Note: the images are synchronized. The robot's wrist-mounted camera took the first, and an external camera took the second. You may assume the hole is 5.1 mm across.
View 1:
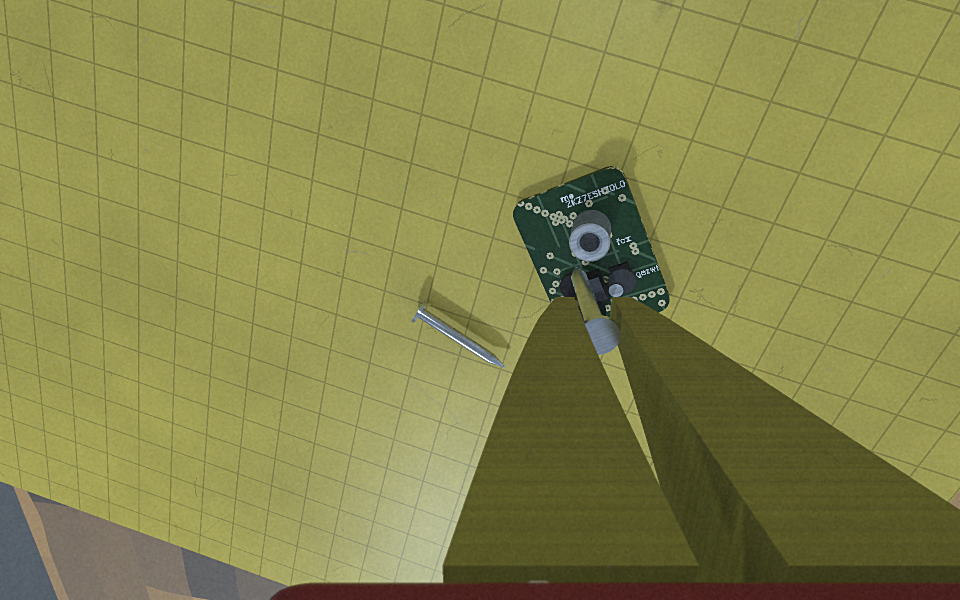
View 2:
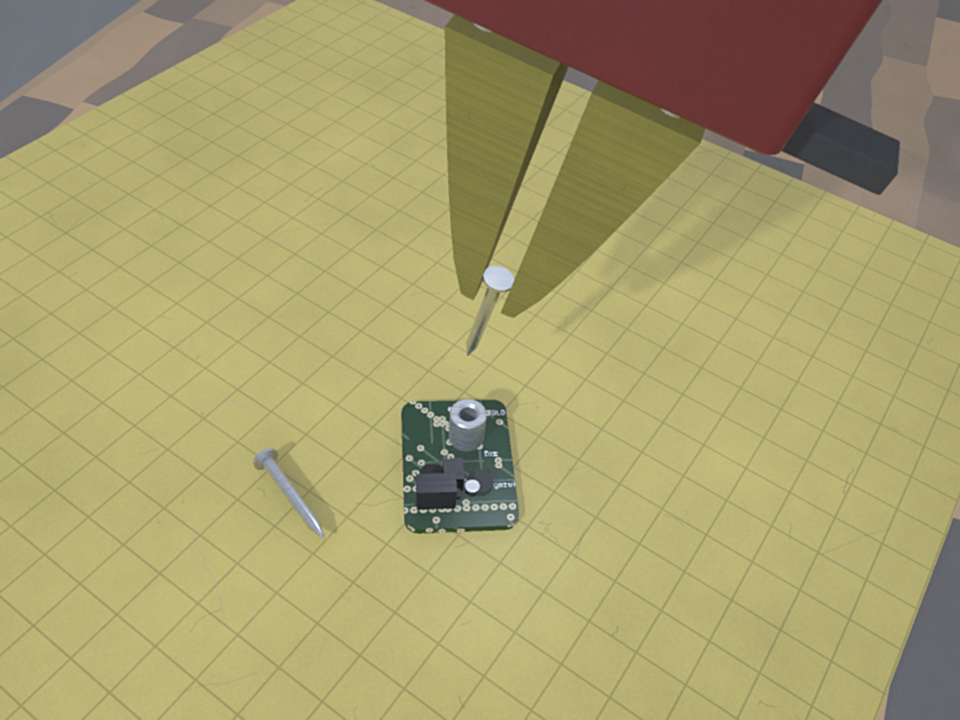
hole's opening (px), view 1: [589, 243]
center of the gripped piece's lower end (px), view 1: [575, 268]
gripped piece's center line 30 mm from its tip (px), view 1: [598, 333]
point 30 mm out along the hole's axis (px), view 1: [582, 293]
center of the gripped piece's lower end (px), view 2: [467, 355]
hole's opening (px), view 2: [468, 412]
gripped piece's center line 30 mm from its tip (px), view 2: [497, 281]
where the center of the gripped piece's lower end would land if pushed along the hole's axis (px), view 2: [463, 405]
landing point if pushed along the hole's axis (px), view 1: [581, 235]
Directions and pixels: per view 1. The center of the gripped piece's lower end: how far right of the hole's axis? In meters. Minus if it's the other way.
-0.0023
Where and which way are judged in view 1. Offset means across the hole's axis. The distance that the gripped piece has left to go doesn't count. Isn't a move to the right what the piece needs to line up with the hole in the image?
Yes
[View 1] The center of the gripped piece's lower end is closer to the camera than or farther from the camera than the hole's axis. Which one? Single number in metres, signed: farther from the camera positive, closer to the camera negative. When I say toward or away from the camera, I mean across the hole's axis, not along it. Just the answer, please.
-0.0019
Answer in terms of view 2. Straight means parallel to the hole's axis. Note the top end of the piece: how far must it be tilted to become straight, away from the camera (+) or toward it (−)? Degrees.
3°
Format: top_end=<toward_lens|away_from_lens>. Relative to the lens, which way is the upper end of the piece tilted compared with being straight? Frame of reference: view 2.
top_end=toward_lens
